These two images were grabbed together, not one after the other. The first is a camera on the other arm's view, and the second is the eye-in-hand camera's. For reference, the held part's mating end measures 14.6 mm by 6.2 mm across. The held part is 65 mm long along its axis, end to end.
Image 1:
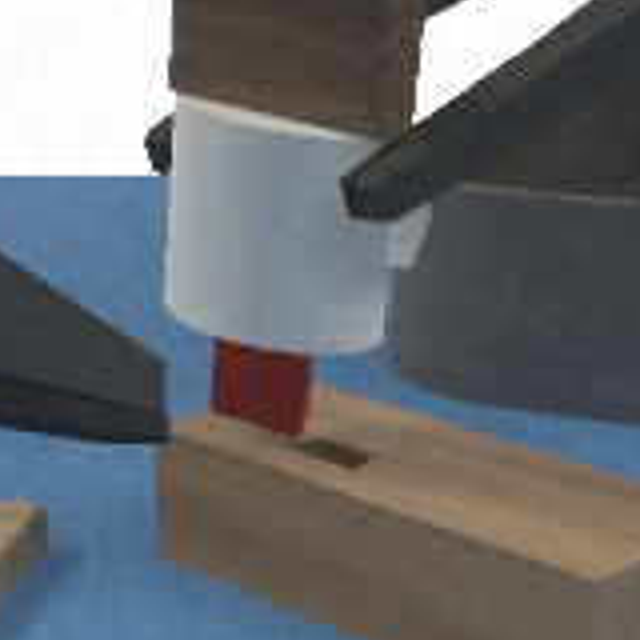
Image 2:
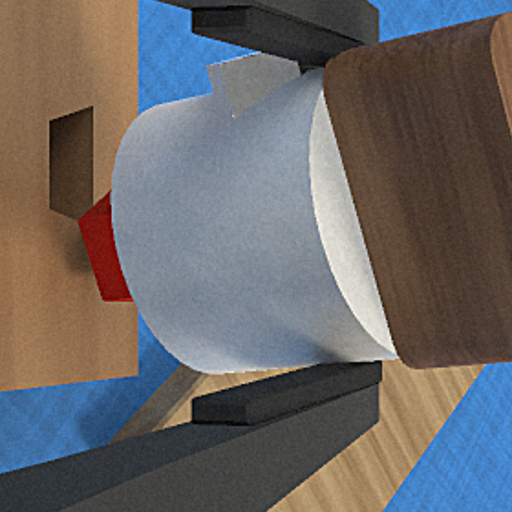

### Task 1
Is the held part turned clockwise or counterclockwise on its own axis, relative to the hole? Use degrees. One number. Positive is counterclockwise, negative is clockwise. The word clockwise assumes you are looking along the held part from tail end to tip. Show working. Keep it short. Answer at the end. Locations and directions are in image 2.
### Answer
Across its tip, its midline runs from [91, 200] to [124, 305]
Matched to the hole, that would run from [103, 198] to [112, 308]
So it's rolled about 16° counterclockwise
Final answer: 16
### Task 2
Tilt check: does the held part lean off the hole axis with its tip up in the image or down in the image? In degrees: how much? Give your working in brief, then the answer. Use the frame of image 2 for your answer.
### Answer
Tip at [107, 253]
50 mm back along its center line: [433, 202]
If it were straight, that would be at [436, 259]
The difference has a component of 57.4 px up in the image
At about 9.66 px/mm, that's 57.4 / 9.66 = 5.9 mm
Its tail end leans asin(5.9 / 50) = 7° that way, so its tip points down in the image
Final answer: Down, 7 deg
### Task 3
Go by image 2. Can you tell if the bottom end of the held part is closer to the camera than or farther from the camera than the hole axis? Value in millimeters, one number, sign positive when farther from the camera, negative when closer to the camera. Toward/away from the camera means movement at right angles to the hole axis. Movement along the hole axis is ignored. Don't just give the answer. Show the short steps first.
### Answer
Image 2: tip at [107, 253], hole at [71, 165]
Image 1: tip at [265, 418], hole at [332, 452]
Let g be the gap along the axis, d the offset away from image 2's camera, and s the offset downward in image 2
s ≈ 10.7 mm
In image 2 it looks 3.8 mm out along the axis: 0.63 g + 0.77 d - 0.03 s = 3.8
In image 1 it looks 4.7 mm out along the axis: 0.95 g - 0.23 d + 0.23 s = 4.7
Solving: g = 3.0 mm, d = 2.9 mm
Final answer: 2.9
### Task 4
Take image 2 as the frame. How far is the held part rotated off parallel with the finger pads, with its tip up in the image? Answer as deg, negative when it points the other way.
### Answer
-7
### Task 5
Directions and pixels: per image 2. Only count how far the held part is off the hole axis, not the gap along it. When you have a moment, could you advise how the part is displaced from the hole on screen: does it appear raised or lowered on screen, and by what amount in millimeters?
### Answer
Lowered, 10.7 mm
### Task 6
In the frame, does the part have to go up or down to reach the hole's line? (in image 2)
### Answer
It has to go up in the frame.
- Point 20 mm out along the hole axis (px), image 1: [333, 312]
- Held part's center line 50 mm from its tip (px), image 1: [292, 63]
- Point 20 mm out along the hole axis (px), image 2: [188, 162]
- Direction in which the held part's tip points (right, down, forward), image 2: [-0.84, 0.12, 0.53]
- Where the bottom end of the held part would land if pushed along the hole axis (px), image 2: [90, 252]
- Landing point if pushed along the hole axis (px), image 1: [265, 439]
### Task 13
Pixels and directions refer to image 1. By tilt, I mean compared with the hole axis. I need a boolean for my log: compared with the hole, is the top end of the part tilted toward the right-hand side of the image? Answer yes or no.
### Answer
yes
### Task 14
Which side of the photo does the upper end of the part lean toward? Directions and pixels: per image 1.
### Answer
The right.
